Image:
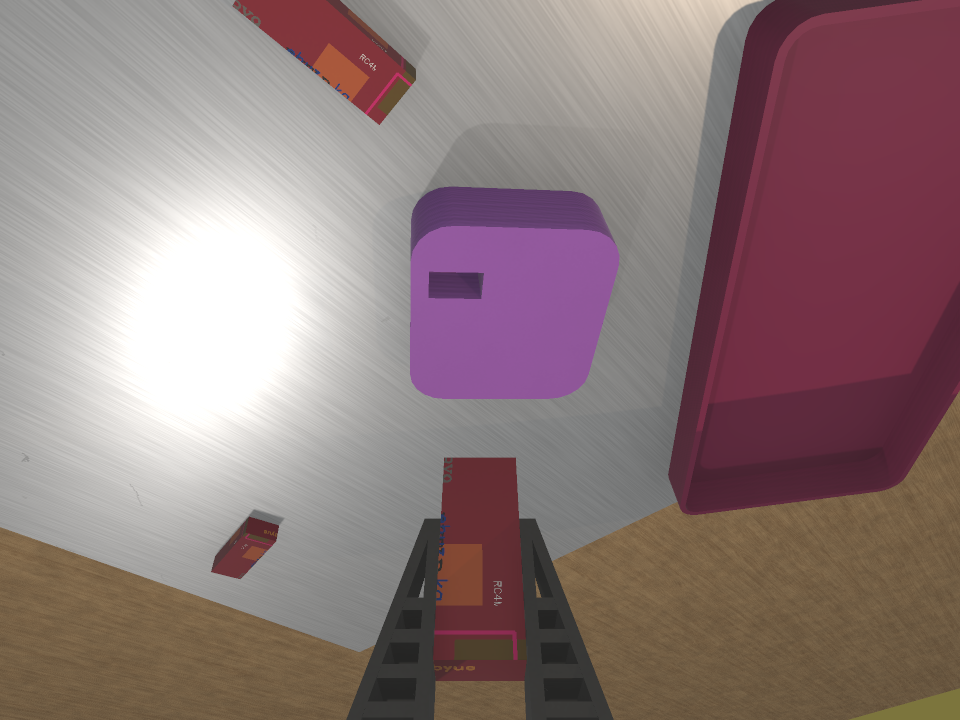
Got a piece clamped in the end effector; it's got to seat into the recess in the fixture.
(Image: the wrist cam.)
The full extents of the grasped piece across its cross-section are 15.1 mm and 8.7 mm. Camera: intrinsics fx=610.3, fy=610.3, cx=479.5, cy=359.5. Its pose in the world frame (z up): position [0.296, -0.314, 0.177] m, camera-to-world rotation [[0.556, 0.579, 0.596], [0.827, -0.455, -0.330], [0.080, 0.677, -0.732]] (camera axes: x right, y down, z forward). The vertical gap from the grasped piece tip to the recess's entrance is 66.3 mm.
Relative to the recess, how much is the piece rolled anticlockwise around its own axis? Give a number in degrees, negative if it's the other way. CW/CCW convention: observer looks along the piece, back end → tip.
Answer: 5
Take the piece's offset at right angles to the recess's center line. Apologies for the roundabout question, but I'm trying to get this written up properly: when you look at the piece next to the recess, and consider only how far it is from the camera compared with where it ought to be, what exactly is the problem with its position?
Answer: It's too far from the camera
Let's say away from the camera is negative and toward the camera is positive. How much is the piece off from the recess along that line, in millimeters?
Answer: -1.3 mm
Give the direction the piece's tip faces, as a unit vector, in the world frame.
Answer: [0.06, 0.06, -1.00]
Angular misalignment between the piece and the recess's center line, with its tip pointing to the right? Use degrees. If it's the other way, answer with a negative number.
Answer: 5
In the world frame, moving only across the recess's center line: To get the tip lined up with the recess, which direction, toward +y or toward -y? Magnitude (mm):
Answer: 0.8 mm -y
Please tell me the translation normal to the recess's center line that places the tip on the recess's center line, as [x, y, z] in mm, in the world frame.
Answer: [-2.0, -0.8, 0.0]
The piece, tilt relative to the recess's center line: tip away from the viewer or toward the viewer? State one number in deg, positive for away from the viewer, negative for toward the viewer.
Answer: 1
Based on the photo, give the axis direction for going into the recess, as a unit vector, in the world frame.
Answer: [0.00, 0.00, -1.00]
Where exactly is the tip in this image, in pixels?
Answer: (480, 470)
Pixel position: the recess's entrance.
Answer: (455, 285)
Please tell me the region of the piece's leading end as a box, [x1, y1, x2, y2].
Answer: [444, 457, 515, 482]
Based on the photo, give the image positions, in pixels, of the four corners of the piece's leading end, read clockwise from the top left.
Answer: (444, 457), (515, 457), (514, 482), (445, 482)
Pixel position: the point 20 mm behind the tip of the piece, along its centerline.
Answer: (480, 554)
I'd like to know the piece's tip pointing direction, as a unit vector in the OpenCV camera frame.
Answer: [0.00, -0.67, 0.74]
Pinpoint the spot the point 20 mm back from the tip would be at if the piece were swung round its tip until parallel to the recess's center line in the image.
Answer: (488, 554)
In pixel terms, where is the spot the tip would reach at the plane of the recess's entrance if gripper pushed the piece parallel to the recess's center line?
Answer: (461, 288)
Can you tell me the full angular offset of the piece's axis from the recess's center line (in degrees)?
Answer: 5
